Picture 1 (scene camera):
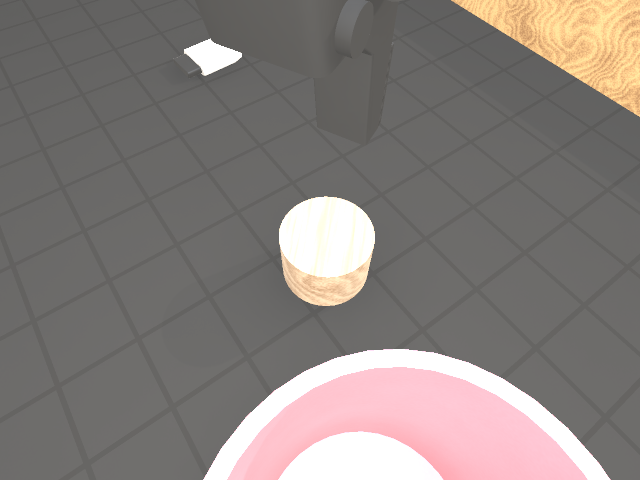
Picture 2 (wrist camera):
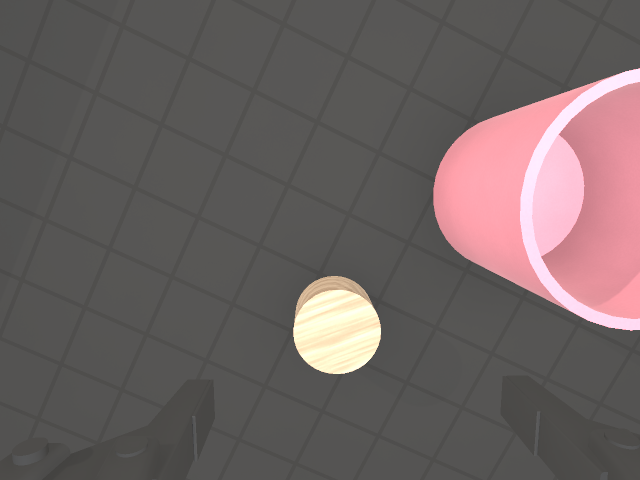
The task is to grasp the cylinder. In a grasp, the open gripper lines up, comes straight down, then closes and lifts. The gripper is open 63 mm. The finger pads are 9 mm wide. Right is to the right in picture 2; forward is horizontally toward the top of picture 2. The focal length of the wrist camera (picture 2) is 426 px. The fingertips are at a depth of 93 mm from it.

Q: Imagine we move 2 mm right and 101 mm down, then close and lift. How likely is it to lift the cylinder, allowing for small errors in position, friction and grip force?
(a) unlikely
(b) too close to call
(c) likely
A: a

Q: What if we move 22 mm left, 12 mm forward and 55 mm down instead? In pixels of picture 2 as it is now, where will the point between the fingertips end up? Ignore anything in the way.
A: [276, 282]

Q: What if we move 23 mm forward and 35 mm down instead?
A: [346, 264]
